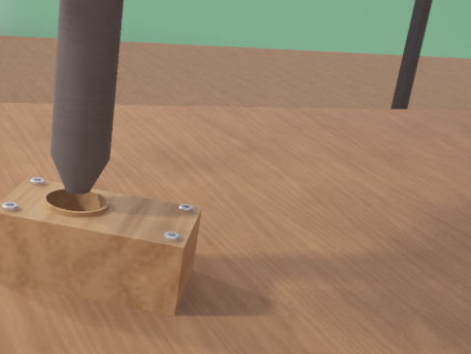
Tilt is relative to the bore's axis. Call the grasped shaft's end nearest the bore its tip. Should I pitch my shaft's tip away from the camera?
Yes.

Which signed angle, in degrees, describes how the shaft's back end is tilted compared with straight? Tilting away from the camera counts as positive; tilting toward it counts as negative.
+2°
